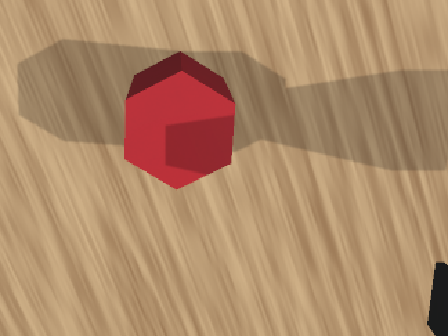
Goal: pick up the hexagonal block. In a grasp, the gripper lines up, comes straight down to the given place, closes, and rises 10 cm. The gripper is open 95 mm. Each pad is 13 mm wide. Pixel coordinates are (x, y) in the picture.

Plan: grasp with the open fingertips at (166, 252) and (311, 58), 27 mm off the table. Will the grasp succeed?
No.
